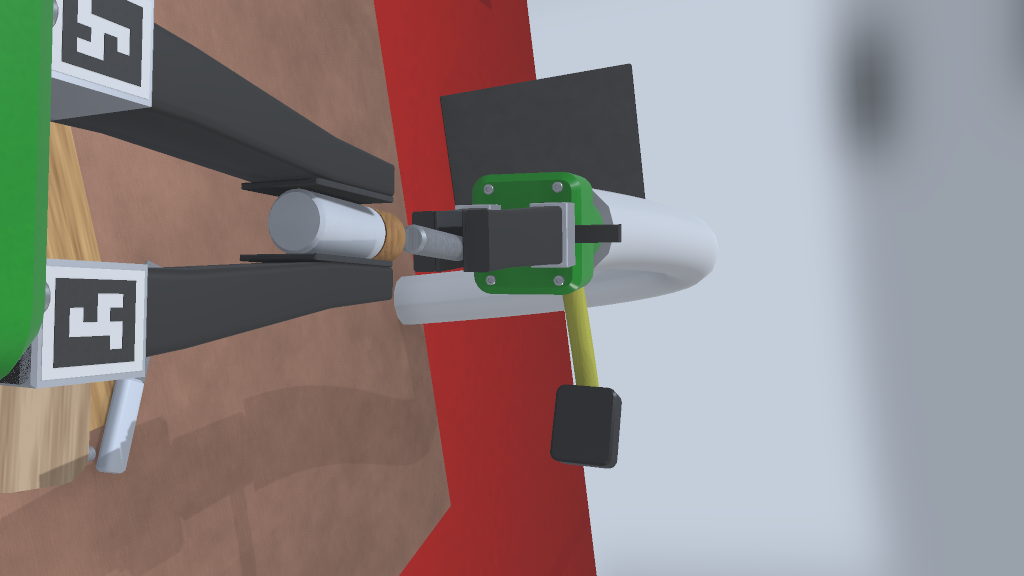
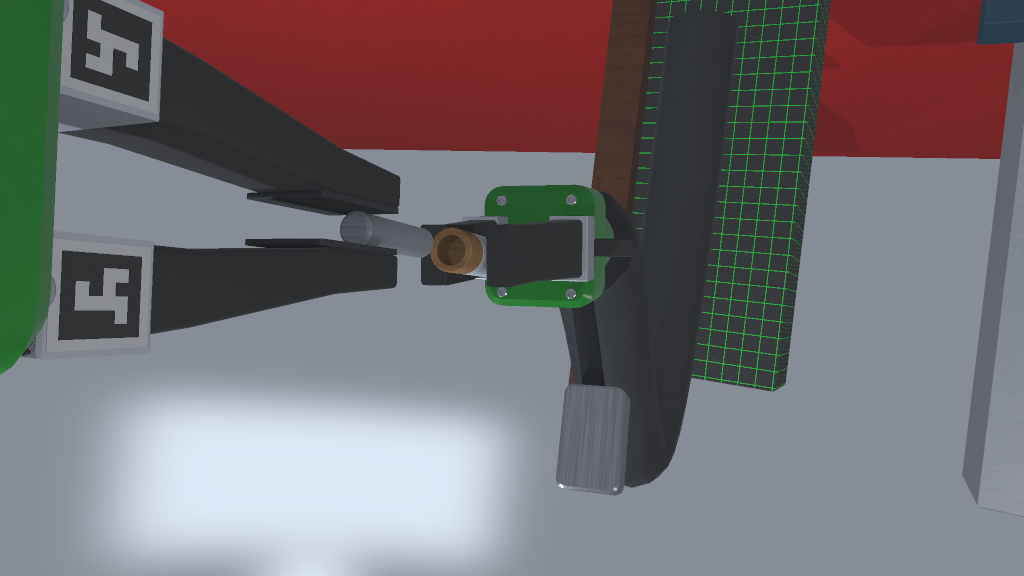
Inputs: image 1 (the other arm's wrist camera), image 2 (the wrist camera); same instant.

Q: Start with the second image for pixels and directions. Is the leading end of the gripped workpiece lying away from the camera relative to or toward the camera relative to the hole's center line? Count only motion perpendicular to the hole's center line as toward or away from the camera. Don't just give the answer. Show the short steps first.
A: The second image: tip at (420, 243), hole at (450, 249)
The first image: tip at (411, 238), hole at (382, 238)
Let g be the gap along the axis, d the offset away from the second image's camera, and s the offset downward in the second image
s ≈ -0.1 mm
In the second image it looks 9.1 mm out along the axis: 0.38 g + 0.93 d = 9.1
In the first image it looks 8.7 mm out along the axis: 0.46 g - 0.32 d + 0.82 s = 8.7
Solving: g = 20.2 mm, d = 1.5 mm
Final answer: away
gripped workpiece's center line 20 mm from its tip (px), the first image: (437, 244)
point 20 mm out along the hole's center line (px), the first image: (412, 243)
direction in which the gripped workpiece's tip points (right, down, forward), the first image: [-0.29, -0.02, -0.96]
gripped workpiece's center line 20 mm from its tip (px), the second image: (390, 236)
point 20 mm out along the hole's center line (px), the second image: (425, 244)
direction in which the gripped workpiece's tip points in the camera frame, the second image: [0.29, 0.03, 0.96]
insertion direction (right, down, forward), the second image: [0.29, 0.03, 0.96]
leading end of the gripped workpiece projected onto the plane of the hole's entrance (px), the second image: (446, 248)
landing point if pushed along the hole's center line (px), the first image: (380, 232)
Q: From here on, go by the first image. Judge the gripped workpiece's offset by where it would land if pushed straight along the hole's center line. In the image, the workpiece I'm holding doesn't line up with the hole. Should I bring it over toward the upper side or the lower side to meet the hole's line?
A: lower
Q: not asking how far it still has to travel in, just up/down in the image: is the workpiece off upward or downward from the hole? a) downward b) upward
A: b
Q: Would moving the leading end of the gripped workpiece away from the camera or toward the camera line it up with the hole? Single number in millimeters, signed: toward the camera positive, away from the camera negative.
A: 0.7
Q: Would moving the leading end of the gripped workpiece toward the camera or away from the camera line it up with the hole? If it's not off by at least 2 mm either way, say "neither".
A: neither
